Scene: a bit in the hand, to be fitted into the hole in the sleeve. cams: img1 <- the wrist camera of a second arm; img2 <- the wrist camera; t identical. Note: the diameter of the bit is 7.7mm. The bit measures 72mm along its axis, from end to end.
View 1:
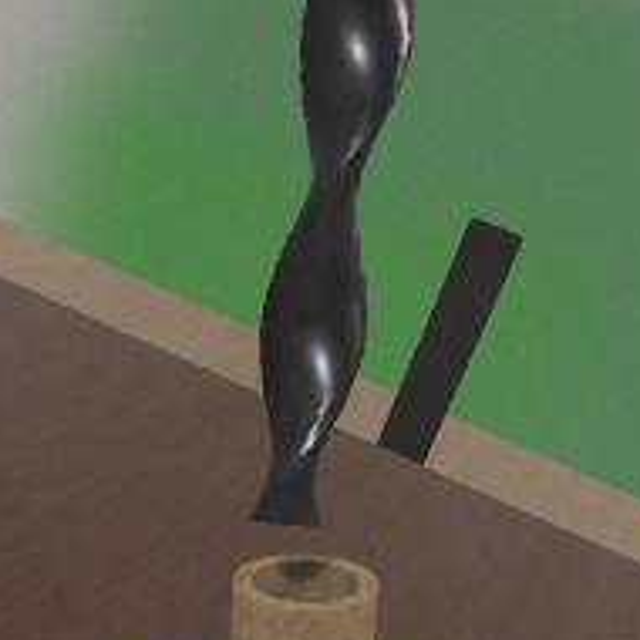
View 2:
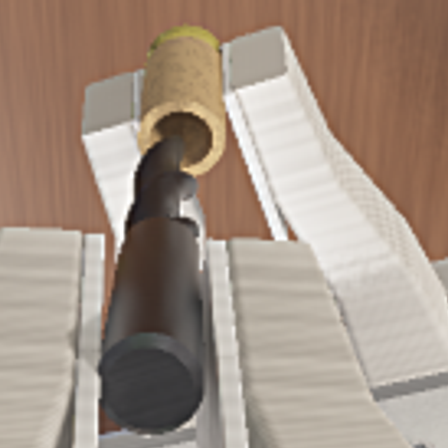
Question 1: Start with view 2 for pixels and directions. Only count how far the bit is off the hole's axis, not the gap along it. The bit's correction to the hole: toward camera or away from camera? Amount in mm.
Toward camera, 0.8 mm.

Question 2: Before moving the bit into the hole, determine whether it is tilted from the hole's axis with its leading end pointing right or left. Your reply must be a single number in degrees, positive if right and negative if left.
-0.1

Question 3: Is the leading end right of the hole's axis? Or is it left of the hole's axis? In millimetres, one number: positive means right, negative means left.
-1.5

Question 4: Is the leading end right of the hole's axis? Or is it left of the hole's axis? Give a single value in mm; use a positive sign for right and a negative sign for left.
-1.5

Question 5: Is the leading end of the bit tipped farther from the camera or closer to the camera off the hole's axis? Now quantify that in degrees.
17.7° farther
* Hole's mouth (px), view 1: (305, 581)
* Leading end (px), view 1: (285, 522)
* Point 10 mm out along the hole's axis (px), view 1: (312, 451)
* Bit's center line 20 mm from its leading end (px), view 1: (327, 235)
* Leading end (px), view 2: (167, 163)
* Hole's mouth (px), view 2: (180, 140)
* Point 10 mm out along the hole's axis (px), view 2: (178, 180)
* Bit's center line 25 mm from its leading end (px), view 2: (163, 215)
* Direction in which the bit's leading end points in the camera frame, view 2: [0.10, -0.32, 0.94]
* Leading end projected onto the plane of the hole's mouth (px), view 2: (168, 145)
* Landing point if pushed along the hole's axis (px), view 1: (282, 581)

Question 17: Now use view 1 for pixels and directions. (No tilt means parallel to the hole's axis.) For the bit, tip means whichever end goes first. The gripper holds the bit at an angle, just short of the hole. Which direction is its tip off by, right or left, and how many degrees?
Left, 5.8 degrees

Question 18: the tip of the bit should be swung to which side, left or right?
right
